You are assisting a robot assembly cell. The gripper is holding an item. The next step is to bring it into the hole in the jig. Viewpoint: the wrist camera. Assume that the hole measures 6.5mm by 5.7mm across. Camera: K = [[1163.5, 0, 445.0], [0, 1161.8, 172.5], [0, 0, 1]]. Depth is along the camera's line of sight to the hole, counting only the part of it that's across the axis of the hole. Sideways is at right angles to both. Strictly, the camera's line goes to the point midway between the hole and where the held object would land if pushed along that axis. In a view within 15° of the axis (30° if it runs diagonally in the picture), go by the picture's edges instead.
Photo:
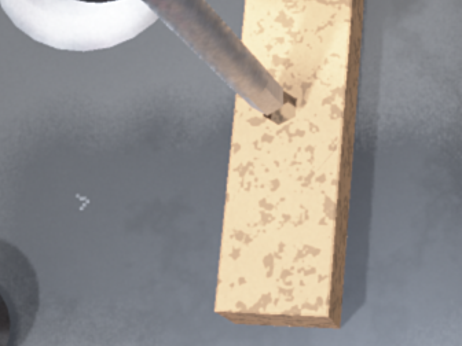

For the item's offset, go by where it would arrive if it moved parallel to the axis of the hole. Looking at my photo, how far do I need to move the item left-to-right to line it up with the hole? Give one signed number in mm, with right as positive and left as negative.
+1 mm

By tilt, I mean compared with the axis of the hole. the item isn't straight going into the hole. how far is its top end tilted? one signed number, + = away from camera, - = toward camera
+4°

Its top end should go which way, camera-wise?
Toward the camera.

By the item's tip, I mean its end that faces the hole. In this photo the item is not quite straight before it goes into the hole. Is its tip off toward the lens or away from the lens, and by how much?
Toward the lens, 4°

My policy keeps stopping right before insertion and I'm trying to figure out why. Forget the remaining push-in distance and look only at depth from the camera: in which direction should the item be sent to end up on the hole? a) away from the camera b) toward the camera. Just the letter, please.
a

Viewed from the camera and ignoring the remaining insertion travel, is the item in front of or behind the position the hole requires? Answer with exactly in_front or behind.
in_front

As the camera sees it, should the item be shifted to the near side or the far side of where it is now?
the far side

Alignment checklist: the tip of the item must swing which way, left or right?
left

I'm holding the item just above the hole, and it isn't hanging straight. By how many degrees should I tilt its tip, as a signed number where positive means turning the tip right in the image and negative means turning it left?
-6°
